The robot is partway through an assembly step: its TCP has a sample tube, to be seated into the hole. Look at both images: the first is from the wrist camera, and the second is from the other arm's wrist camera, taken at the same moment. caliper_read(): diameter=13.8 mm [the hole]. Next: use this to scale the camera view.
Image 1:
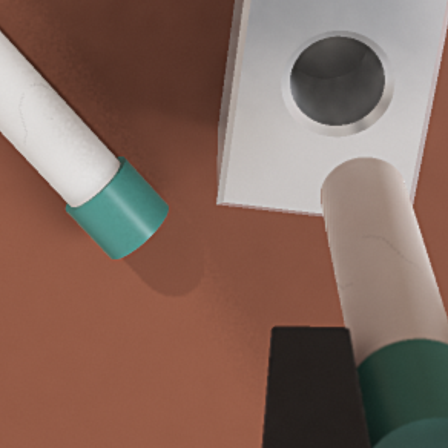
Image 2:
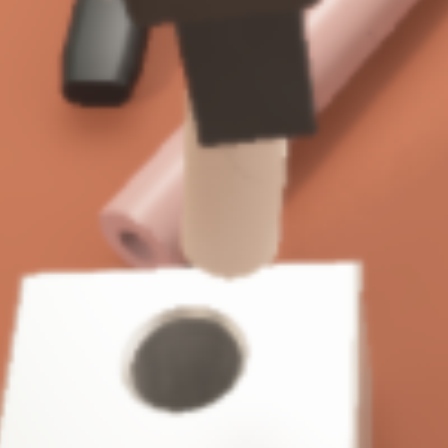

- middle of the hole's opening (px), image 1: [338, 84]
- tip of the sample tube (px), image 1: [361, 189]
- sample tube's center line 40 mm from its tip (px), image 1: [415, 399]
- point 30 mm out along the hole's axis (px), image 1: [358, 167]
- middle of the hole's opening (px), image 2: [184, 358]
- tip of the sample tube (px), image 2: [230, 247]
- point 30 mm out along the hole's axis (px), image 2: [150, 214]
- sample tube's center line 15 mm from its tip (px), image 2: [234, 163]
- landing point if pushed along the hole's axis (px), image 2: [247, 337]
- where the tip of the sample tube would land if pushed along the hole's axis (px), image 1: [348, 135]
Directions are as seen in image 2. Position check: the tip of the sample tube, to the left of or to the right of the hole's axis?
right
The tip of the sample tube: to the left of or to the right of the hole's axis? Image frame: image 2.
right
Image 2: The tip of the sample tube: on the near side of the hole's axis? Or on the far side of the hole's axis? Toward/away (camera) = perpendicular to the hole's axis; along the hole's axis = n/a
far side
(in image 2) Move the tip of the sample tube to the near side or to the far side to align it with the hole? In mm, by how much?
near side, 0.9 mm
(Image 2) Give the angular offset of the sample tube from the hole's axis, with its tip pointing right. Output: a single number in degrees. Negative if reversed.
-8
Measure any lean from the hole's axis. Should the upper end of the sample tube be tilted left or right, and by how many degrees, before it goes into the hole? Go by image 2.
Left, 8 degrees
